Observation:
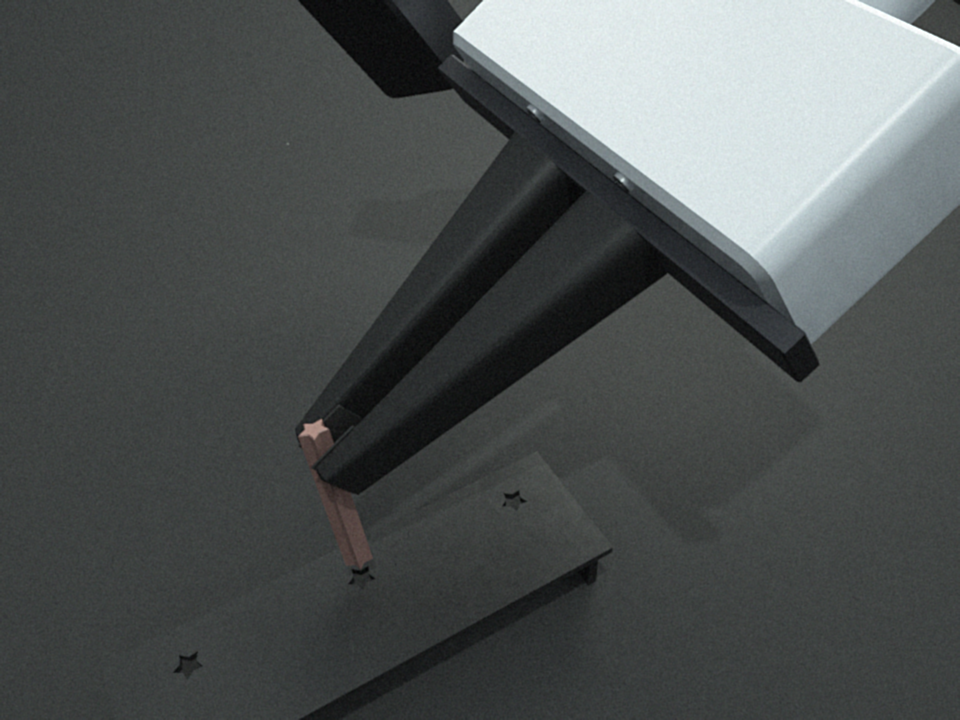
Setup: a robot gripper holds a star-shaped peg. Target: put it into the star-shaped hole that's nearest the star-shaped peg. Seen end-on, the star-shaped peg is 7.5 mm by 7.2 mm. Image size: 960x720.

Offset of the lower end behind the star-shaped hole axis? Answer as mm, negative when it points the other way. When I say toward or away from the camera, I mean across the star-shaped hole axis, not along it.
0.6
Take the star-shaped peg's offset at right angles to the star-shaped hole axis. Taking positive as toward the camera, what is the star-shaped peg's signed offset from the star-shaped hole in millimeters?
-0.6 mm
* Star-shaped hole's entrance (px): (361, 577)
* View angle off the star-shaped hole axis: 32 deg
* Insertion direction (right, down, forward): [0.05, 0.70, 0.71]
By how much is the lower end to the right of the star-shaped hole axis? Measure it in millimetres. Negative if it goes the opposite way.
0.8
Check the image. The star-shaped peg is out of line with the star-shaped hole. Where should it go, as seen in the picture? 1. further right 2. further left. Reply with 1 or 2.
2
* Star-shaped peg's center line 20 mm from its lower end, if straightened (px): (348, 518)
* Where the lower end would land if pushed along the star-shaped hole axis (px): (363, 574)
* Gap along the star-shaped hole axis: 8.0 mm
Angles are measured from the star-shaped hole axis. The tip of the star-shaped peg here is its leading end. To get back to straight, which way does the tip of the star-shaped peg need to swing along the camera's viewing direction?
Away from the camera
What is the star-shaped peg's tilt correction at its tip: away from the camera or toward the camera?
The tip needs 10° away from the camera.
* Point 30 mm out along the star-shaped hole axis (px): (344, 516)
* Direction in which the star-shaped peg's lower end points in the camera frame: [0.15, 0.79, 0.59]
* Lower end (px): (359, 559)
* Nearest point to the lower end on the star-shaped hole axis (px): (357, 562)
